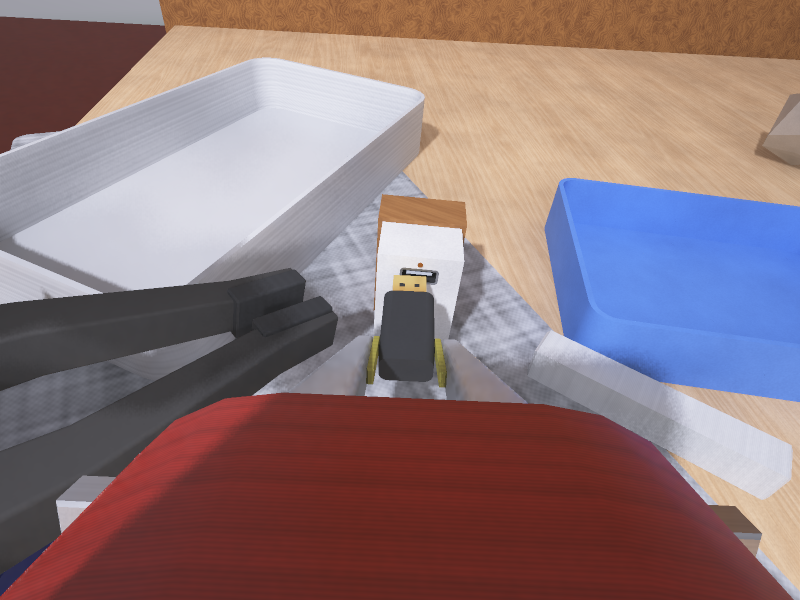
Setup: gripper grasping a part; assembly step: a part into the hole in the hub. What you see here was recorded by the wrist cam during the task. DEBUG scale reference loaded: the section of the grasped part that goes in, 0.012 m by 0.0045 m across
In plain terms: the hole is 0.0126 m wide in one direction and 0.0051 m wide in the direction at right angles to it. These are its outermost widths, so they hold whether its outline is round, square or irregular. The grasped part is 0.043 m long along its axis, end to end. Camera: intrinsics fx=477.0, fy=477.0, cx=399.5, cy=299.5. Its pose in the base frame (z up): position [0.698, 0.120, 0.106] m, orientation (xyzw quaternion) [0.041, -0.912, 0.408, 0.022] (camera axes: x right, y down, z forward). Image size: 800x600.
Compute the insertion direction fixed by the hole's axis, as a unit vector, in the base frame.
[0.00, -1.00, 0.00]

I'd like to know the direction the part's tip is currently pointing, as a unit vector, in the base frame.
[0.01, -1.00, -0.01]

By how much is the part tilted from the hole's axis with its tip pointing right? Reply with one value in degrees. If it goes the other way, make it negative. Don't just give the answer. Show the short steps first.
Tip at [409, 280]
30 mm back along its center line: [407, 338]
If it were straight, that would be at [405, 339]
The difference has a component of 1.2 px right
At about 3.12 px/mm, that's 1.2 / 3.12 = 0.4 mm
Its tail end leans asin(0.4 / 30) = 1° that way, so its tip points left
=> -1

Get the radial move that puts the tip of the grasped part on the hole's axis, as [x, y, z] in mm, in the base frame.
[-3.3, 0.0, 0.5]

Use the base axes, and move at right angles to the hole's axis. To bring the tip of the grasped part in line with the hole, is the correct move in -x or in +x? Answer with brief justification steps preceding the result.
Move right ≈ 3.3 mm, along [-1.00, 0.00, 0.05]
Move away from the camera ≈ -0.3 mm, along [-0.05, 0.00, -1.00]
x: 3.3 × -1.0 + -0.3 × -0.05 = -3.3 mm
=> -x

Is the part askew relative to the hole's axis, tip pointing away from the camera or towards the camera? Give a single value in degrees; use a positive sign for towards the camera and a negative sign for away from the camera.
-1

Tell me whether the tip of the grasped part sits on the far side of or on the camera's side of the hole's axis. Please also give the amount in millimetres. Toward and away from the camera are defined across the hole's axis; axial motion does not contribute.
0.3 mm to the far side

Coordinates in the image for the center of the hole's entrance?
[418, 276]

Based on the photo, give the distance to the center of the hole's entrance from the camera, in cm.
17.7 cm

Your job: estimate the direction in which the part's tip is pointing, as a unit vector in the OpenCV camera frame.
[0.04, -0.65, 0.75]

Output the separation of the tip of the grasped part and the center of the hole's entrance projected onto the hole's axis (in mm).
2.1

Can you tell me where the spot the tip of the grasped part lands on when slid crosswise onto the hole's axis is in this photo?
[418, 279]

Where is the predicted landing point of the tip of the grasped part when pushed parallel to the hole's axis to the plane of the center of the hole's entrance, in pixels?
[409, 276]
